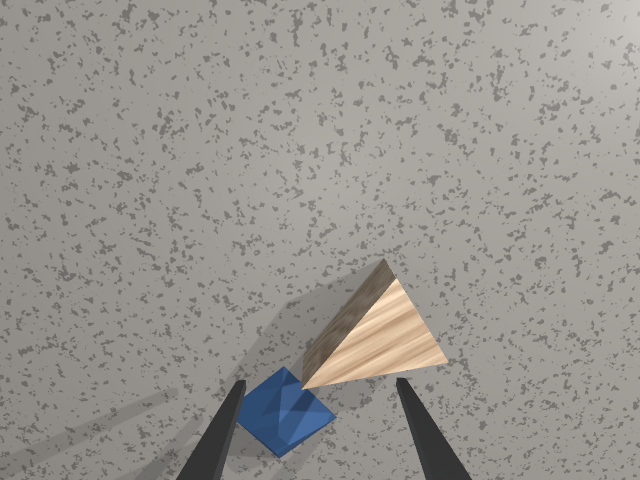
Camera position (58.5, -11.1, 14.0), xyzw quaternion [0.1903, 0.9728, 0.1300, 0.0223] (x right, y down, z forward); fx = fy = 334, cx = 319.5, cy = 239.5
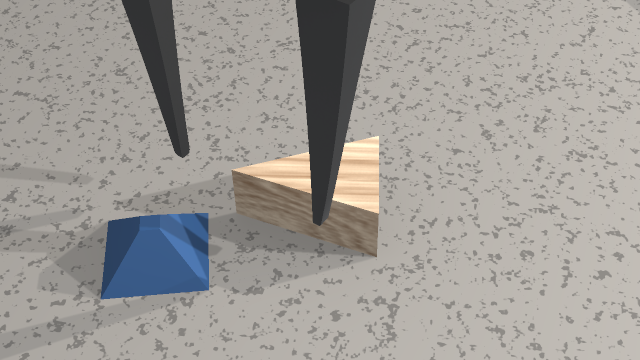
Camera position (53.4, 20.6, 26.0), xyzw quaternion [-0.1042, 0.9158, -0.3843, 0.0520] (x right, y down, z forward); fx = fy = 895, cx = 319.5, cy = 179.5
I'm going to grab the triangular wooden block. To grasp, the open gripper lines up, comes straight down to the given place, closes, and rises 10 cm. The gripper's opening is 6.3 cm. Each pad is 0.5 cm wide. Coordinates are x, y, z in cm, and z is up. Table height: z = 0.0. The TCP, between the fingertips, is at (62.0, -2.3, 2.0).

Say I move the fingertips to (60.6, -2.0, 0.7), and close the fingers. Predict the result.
It's held firmly, and lifts cleanly.
